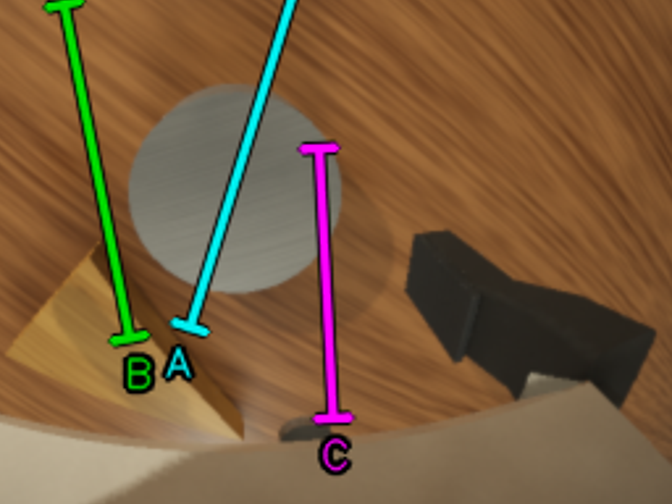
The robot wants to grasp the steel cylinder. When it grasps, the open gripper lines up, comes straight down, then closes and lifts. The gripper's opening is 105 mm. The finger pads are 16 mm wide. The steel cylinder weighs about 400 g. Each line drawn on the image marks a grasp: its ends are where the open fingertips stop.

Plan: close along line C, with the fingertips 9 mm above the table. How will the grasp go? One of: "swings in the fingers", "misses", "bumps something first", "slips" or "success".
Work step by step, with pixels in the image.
Open fingertips: [319, 148] and [333, 418]
Way in: a finger hits the steel cylinder at [299, 160].
Answer: bumps something first
